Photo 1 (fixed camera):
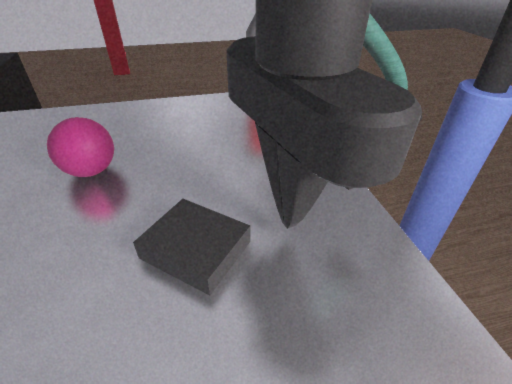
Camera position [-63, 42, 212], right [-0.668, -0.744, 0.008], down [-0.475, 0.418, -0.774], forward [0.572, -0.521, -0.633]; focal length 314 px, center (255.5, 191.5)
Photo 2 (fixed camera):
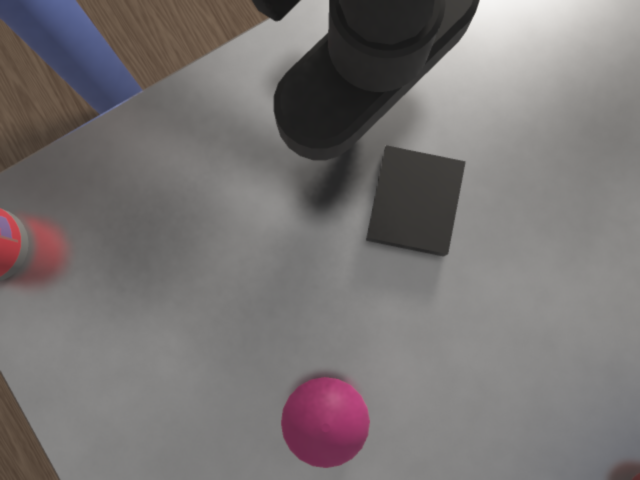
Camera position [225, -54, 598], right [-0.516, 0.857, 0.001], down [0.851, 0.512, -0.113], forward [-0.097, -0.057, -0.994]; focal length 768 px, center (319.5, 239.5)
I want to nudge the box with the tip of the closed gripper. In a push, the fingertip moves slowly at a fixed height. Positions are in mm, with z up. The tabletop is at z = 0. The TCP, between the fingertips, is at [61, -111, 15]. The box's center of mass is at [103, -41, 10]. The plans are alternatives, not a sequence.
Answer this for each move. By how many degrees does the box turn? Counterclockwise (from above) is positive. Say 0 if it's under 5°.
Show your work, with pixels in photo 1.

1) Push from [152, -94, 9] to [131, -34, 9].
Center of mass: [194, 241]
Path: [212, 189] to [170, 228]
Looking along the push, its line passes 28 mm right of the center of mass.
Pushing on the right turns it counterclockwise.
Answer: 32

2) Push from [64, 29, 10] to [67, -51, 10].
Center of mass: [194, 241]
Path: [139, 328] to [231, 261]
Looking along the push, its line passes 37 mm right of the center of mass.
Pushing on the right turns it counterclockwise.
Answer: 36
